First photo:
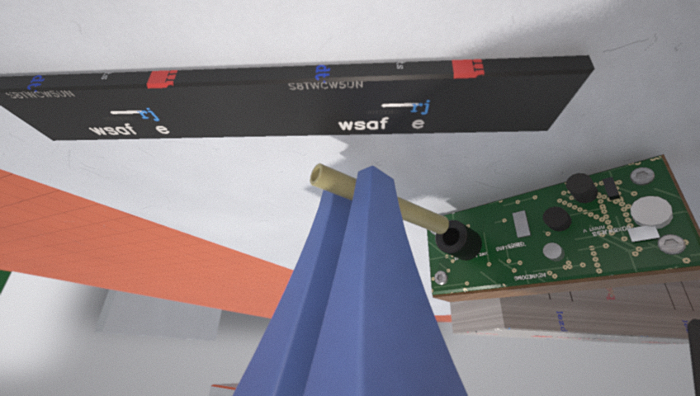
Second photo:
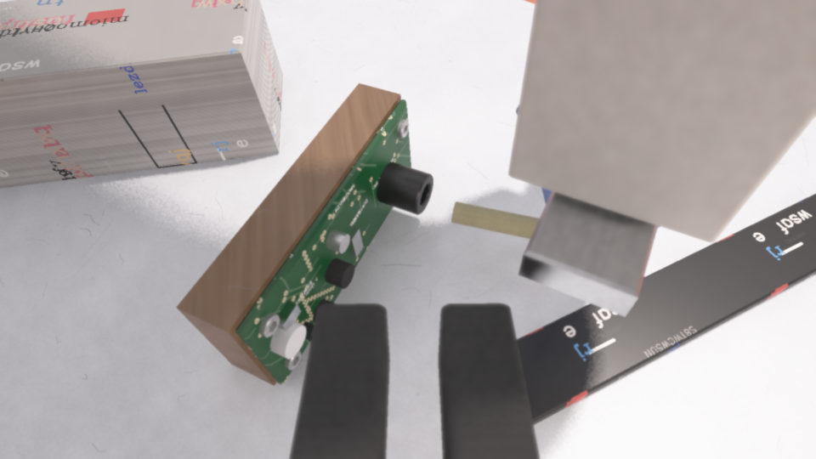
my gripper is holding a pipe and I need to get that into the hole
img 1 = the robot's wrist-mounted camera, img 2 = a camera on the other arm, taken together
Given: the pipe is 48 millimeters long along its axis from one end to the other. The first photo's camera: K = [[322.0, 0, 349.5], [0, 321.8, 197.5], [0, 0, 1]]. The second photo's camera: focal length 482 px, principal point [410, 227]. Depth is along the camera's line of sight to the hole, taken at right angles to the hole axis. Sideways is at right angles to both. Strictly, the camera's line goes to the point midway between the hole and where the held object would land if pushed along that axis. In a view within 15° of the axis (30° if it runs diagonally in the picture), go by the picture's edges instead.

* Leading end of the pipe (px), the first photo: [441, 225]
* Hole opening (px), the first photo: [449, 235]
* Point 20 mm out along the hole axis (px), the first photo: [418, 219]
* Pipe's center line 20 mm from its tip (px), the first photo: [397, 207]
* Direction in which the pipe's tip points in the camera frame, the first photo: [0.80, 0.31, 0.51]
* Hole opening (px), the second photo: [425, 195]
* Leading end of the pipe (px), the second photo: [453, 212]
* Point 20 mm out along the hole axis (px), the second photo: [493, 217]
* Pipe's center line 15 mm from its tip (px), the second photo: [508, 223]
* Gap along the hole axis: 9.3 mm
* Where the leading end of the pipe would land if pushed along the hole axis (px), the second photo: [422, 201]
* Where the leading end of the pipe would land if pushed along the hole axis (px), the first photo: [454, 232]
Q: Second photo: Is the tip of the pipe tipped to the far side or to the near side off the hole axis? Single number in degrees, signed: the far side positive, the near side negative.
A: -7.0
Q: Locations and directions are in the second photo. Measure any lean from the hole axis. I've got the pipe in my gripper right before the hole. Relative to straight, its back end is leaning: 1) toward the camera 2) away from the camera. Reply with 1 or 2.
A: 2
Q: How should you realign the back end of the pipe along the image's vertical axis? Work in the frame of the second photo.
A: Tilt it down
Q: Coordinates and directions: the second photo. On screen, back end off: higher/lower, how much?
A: Higher, 6.8°
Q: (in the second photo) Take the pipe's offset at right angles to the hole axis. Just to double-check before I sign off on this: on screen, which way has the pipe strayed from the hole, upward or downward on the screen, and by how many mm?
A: Downward, 2.0 mm
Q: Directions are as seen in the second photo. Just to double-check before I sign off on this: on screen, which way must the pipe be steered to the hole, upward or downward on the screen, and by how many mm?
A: Upward, 2.0 mm
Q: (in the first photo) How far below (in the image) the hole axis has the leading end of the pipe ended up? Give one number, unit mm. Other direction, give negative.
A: -1.8
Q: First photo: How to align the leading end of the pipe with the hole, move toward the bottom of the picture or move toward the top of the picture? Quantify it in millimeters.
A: 1.8 mm down
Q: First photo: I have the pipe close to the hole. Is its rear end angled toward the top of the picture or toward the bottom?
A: Bottom
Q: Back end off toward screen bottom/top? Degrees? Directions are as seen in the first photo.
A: Toward screen bottom, 4.8°
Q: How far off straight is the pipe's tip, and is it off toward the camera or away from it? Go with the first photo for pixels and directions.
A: 8.5°, toward the camera
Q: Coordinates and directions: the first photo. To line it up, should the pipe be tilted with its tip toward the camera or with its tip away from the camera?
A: Tilt it 8.5° with its tip away from the camera.
